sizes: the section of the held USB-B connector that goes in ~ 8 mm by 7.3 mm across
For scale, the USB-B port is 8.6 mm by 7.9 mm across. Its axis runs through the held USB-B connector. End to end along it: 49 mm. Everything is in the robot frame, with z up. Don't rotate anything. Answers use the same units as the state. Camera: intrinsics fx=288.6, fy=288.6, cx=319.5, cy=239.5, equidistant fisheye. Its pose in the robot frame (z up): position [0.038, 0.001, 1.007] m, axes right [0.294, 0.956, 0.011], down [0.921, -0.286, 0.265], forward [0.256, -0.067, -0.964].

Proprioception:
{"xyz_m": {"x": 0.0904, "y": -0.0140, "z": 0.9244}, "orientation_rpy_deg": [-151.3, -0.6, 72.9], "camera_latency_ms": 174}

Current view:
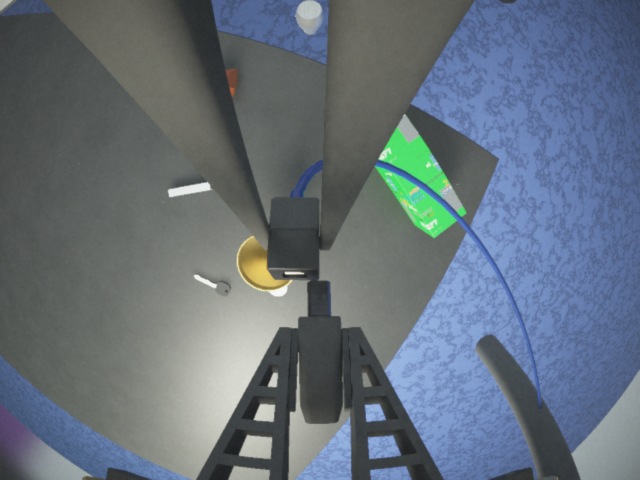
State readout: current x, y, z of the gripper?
{"x": 0.0904, "y": -0.0140, "z": 0.9244}
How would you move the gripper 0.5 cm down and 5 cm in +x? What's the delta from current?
{"x": 0.0500, "y": 0.0000, "z": -0.0050}
